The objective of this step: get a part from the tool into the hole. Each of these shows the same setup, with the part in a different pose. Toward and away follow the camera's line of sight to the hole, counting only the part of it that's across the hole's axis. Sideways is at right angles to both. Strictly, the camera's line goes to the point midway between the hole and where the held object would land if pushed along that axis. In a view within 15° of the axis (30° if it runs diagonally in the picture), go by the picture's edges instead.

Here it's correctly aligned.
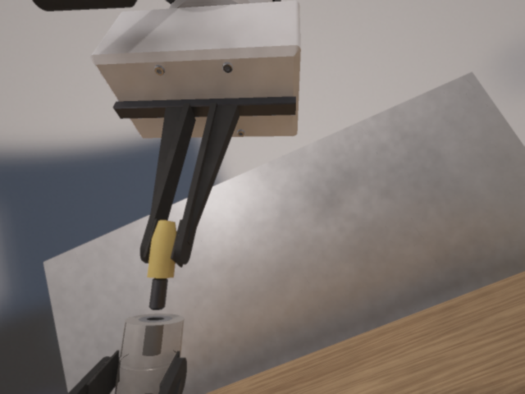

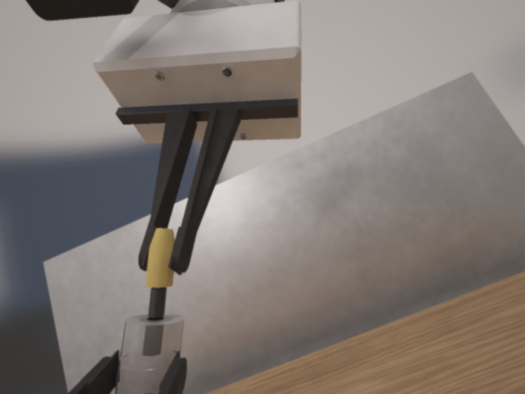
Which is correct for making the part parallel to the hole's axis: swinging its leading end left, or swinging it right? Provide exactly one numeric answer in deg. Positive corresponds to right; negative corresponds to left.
-1
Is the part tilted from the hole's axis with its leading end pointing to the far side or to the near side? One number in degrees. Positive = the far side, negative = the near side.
2
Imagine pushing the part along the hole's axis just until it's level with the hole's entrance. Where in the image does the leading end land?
(155, 318)

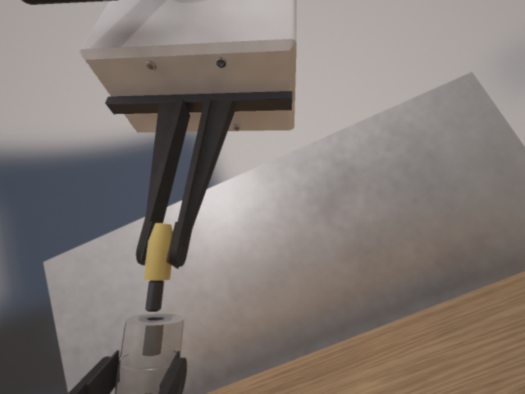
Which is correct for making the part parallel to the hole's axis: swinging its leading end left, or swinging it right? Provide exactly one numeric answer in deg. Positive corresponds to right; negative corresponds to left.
0
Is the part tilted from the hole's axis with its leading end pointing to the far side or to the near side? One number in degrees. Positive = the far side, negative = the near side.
0
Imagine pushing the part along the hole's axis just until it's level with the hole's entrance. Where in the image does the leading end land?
(152, 317)

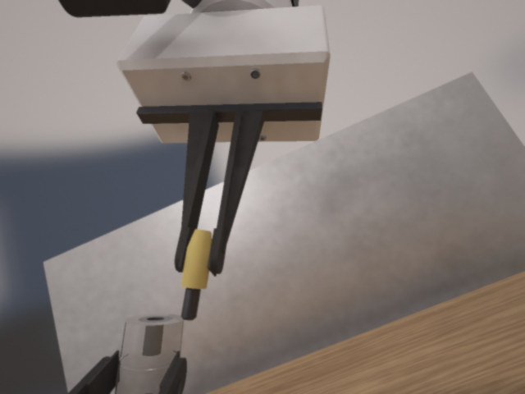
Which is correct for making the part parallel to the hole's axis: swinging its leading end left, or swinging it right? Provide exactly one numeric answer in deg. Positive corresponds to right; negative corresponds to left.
5
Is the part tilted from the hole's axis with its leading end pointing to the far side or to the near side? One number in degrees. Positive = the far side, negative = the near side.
2
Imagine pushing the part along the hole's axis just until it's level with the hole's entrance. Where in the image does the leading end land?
(188, 320)
